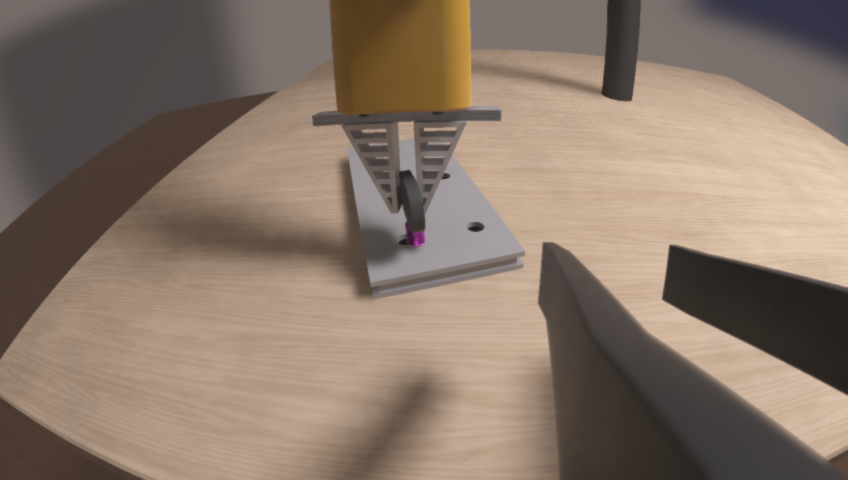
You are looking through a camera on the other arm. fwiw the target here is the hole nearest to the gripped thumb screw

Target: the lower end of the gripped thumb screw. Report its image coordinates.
(416, 242)
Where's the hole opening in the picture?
(406, 239)
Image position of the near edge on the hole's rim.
(406, 245)
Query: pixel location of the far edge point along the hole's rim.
(405, 234)
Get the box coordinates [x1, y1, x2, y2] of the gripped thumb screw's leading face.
[407, 237, 425, 247]
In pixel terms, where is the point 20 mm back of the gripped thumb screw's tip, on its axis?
(412, 209)
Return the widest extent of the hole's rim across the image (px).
19 px
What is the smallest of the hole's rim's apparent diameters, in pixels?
11 px
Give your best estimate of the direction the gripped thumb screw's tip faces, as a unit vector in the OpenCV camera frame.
[0.10, 0.84, 0.54]
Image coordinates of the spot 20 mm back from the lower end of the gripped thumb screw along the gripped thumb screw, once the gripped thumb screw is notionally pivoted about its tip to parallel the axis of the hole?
(413, 210)
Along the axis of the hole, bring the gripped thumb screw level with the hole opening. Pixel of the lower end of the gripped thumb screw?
(417, 246)
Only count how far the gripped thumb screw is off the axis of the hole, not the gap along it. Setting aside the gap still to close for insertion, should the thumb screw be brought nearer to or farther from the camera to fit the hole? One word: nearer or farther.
farther
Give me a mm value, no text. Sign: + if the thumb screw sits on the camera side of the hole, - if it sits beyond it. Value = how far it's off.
7.9
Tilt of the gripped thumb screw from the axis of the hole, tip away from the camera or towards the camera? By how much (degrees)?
Towards, 4.2 degrees
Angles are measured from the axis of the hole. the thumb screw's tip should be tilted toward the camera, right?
no
